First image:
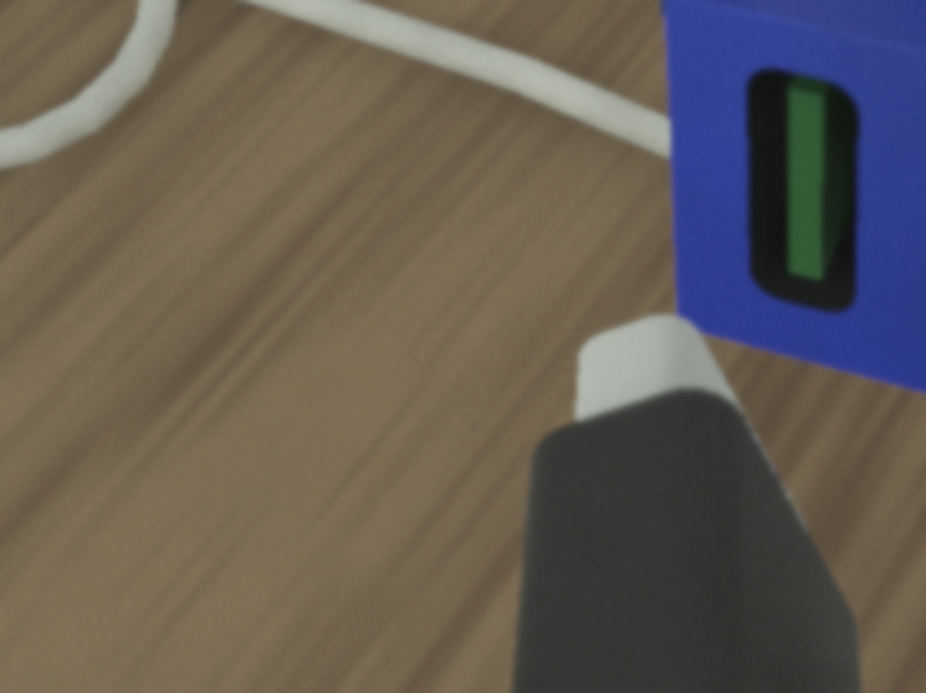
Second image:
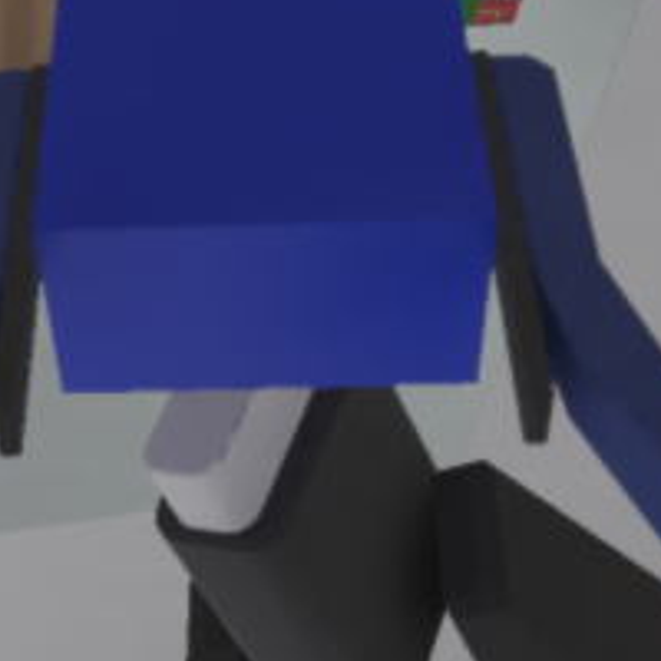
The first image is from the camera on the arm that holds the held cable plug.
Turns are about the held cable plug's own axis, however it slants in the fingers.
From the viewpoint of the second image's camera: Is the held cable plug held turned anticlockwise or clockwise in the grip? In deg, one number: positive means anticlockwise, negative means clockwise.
-23.3
